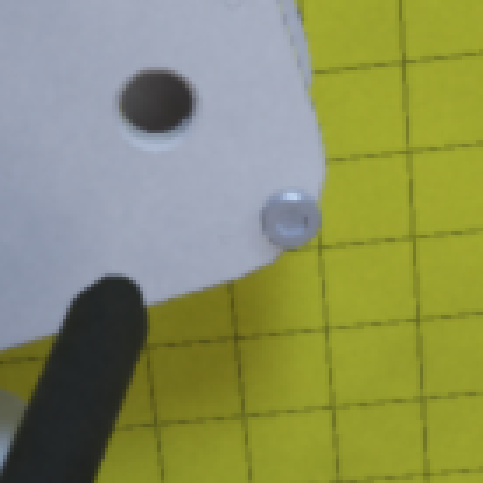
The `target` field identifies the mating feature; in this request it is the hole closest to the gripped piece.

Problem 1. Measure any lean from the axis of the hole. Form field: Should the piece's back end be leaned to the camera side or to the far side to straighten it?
The back end should be leaned 2° to the camera side.
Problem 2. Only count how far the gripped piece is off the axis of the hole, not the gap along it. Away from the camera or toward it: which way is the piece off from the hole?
toward
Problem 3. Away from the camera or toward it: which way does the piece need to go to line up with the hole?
away
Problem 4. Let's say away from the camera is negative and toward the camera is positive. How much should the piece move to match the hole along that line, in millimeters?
-1.2 mm
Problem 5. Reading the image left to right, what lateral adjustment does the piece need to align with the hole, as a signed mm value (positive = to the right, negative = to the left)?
+3.4 mm
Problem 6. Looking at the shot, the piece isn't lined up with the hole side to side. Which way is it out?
Left
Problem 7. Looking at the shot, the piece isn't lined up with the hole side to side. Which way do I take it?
Right
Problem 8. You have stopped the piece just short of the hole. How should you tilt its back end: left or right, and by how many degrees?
Right, 10°
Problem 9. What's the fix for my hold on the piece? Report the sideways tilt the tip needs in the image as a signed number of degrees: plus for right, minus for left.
-10°
